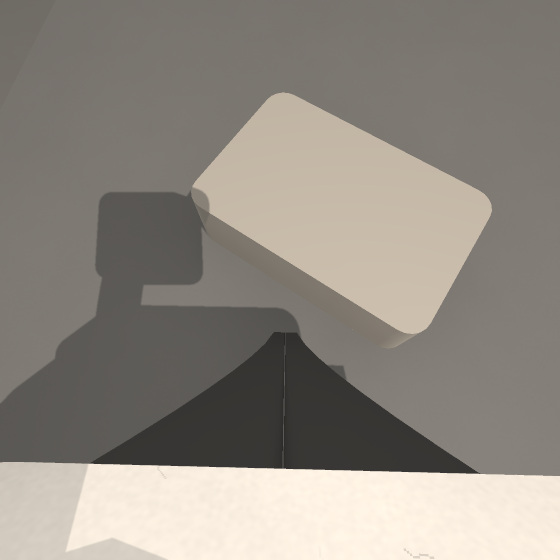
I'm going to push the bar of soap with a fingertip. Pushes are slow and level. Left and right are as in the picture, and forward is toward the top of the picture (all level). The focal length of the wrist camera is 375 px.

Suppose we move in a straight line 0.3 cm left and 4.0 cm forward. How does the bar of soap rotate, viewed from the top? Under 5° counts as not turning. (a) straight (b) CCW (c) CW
c

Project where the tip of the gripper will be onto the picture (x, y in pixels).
(276, 221)

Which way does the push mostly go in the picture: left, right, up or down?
up

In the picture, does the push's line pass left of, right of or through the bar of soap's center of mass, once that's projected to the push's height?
Left of it

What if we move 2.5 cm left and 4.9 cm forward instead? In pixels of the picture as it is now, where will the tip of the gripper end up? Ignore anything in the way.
(213, 198)

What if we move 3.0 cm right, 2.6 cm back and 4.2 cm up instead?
(452, 435)
